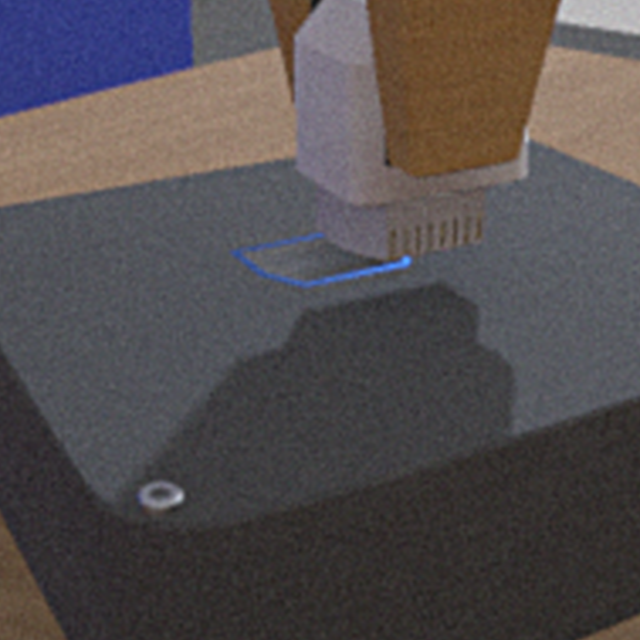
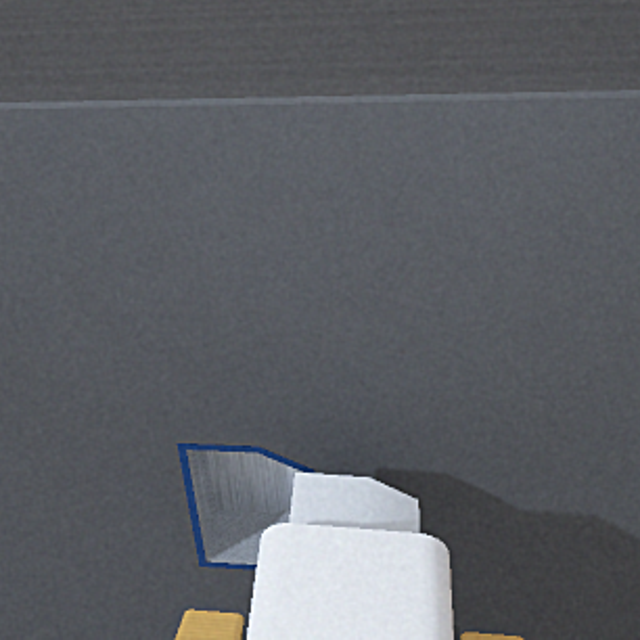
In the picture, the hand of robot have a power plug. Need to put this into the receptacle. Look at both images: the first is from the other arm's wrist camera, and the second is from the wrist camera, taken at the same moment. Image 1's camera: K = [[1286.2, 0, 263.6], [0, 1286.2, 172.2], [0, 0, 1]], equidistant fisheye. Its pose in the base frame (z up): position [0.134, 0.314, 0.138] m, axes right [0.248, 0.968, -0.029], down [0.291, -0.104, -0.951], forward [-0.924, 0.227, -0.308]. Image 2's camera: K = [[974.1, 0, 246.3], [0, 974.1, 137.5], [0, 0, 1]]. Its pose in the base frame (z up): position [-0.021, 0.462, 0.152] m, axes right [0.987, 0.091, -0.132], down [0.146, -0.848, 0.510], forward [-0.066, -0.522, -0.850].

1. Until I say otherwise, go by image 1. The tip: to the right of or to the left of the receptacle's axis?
right

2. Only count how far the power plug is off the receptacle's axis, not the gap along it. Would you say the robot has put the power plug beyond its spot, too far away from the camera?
No

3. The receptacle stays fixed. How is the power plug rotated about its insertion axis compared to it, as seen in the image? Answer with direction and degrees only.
clockwise 2 degrees

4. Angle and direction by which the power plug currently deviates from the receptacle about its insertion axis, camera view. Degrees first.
2° clockwise
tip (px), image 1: (410, 235)
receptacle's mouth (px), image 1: (330, 255)
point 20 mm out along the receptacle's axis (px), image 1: (328, 113)
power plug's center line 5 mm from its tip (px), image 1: (410, 198)
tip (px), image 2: (356, 535)
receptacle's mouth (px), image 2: (252, 510)
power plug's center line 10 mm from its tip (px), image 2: (352, 617)
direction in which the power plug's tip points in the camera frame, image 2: [0.13, -0.51, 0.85]
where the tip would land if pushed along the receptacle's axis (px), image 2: (358, 489)
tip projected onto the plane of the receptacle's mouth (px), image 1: (409, 281)
